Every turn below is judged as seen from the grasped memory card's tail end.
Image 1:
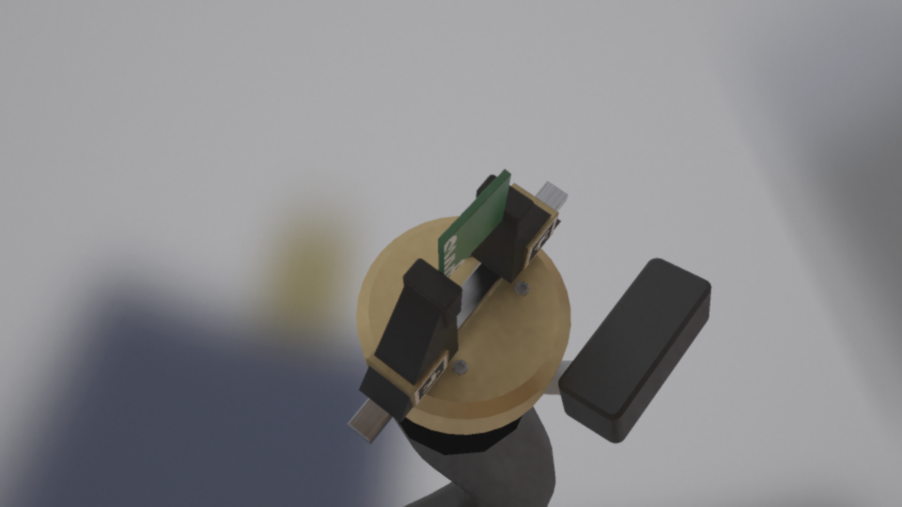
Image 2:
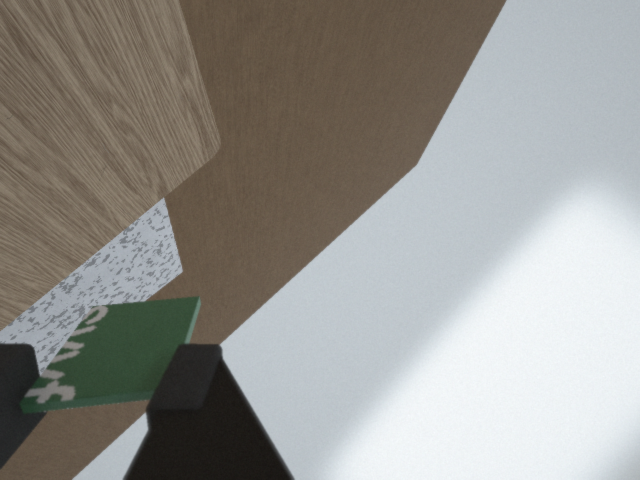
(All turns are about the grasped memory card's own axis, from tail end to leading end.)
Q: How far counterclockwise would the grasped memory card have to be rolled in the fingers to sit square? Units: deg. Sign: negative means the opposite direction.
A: -4
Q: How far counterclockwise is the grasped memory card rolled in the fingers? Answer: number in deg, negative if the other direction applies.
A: 4
